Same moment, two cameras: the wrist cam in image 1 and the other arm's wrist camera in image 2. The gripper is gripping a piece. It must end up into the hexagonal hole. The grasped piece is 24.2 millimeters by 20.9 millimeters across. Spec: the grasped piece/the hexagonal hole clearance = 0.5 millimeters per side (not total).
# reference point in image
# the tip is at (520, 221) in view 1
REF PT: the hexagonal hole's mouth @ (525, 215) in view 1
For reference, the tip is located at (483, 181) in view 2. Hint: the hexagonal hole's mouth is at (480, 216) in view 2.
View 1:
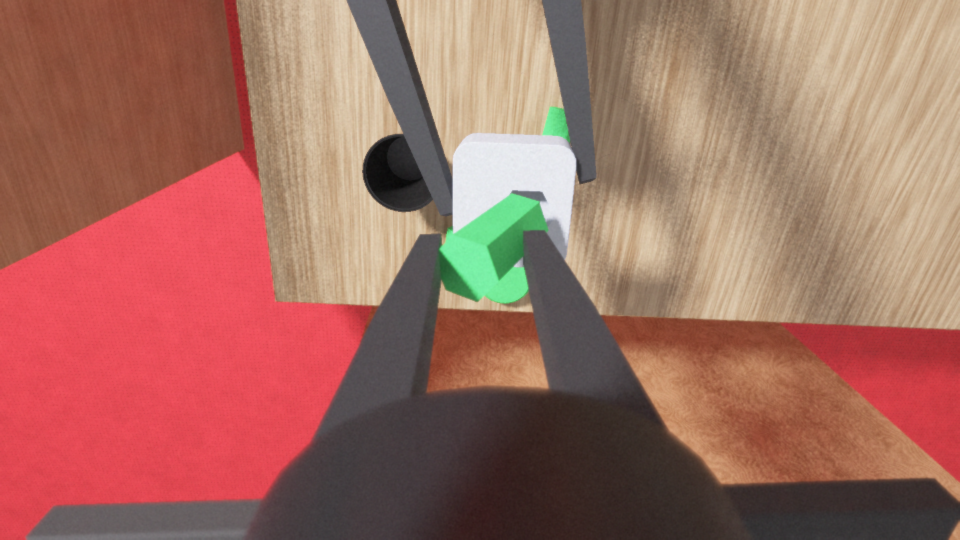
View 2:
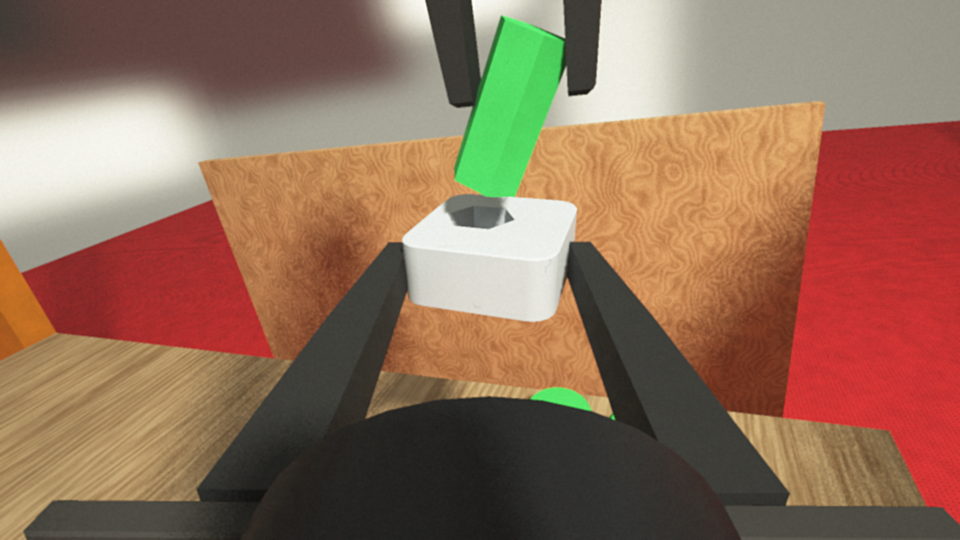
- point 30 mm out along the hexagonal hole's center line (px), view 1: (524, 241)
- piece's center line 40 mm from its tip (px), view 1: (477, 258)
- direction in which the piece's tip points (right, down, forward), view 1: [0.44, -0.39, 0.81]
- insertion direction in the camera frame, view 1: [0.10, -0.43, 0.90]
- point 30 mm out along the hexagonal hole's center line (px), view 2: (478, 130)
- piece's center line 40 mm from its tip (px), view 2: (526, 60)
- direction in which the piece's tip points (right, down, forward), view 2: [-0.31, 0.81, 0.50]
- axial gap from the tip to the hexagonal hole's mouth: 13 mm
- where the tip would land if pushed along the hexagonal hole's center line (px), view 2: (484, 219)
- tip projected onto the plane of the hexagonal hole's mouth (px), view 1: (521, 211)
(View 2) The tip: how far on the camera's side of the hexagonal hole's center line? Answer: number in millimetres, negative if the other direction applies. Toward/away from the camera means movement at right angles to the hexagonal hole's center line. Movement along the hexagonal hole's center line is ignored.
2
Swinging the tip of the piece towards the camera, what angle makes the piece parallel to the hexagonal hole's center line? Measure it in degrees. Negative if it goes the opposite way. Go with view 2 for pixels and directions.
5.7
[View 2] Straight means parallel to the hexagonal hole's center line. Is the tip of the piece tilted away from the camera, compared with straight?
Yes
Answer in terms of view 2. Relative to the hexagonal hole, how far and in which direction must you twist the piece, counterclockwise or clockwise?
Twist it 7.7° counterclockwise.
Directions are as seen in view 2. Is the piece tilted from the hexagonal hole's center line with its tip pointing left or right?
left
